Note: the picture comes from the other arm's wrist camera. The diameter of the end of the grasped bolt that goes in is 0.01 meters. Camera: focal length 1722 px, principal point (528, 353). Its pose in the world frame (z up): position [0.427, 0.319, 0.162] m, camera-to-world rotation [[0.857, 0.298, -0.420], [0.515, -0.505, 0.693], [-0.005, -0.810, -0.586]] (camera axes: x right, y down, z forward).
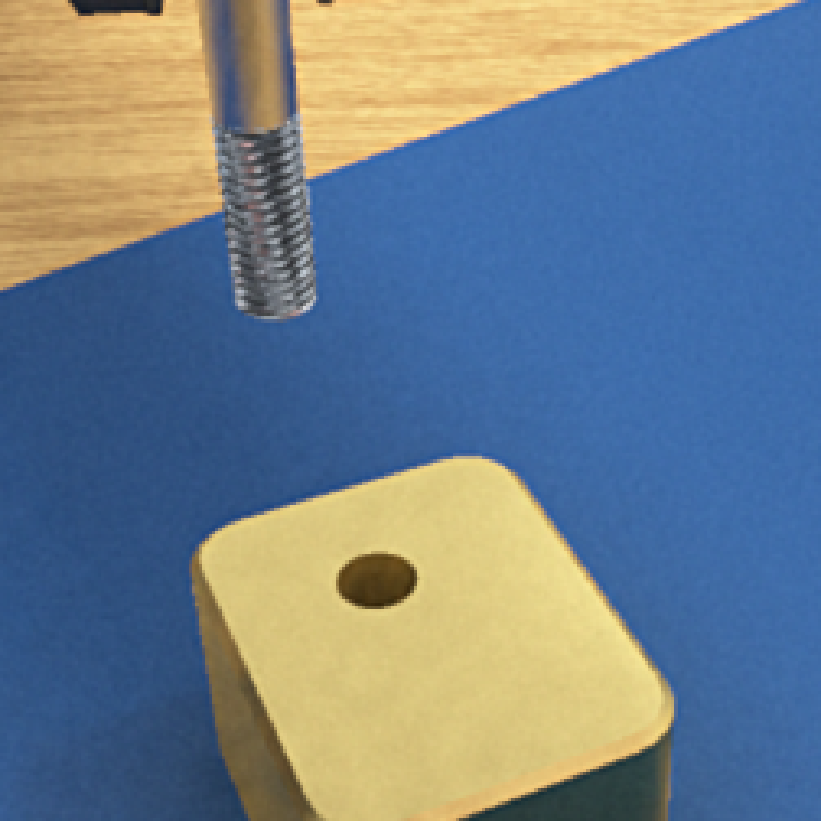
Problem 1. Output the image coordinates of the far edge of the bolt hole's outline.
(373, 552)

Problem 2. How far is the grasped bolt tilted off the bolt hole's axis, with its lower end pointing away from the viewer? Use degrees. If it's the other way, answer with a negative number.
1

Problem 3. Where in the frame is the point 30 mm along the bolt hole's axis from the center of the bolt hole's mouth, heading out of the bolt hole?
(363, 407)

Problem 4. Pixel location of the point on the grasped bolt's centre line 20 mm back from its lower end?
(259, 152)

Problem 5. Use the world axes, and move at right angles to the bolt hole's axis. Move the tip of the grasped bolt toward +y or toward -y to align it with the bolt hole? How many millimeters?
+y, 7.9 mm

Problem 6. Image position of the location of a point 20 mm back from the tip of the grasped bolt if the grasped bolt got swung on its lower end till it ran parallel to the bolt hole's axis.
(260, 151)

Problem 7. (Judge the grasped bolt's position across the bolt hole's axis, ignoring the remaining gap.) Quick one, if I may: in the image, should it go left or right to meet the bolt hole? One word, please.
right

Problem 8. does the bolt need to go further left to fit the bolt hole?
no

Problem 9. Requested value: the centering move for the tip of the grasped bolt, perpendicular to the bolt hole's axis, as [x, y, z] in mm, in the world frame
[5.6, 7.9, 0.0]

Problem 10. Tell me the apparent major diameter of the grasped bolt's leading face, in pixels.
81 px

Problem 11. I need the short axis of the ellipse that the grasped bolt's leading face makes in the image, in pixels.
45 px

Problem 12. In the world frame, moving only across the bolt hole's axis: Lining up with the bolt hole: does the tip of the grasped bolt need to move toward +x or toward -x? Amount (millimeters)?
+x, 5.6 mm

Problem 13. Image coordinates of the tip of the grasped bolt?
(276, 299)

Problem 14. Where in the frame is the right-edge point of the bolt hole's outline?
(417, 575)

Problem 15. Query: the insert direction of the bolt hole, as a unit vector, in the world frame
[0.00, 0.00, -1.00]

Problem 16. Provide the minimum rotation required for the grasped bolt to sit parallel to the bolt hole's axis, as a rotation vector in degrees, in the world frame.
[-1, 0, 0]

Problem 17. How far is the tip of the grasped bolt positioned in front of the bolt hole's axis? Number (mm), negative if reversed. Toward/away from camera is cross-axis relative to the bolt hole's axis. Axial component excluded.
2.5

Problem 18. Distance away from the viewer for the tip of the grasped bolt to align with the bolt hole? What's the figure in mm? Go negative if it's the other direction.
2.5

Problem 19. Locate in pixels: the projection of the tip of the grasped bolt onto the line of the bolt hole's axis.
(353, 280)

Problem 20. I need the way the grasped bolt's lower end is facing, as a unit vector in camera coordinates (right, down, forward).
[0.00, 0.80, 0.60]

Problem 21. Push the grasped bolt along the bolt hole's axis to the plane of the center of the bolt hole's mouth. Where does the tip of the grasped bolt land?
(309, 600)

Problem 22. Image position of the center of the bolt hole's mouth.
(376, 580)

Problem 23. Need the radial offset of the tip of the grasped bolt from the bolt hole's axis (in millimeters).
9.7 mm
